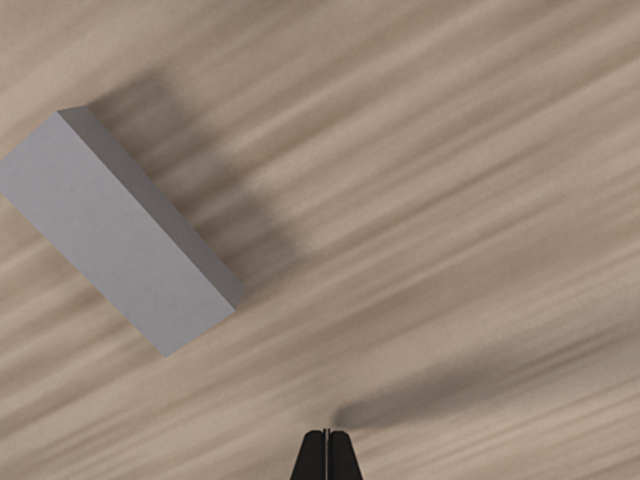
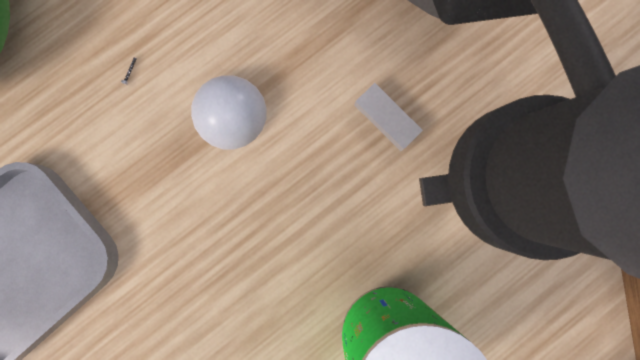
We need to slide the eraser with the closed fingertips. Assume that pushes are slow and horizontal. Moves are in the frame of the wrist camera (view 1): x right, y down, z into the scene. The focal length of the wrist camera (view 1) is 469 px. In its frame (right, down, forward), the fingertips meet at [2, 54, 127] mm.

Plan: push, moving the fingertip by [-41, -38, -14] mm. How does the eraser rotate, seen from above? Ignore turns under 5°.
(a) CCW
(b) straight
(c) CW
c
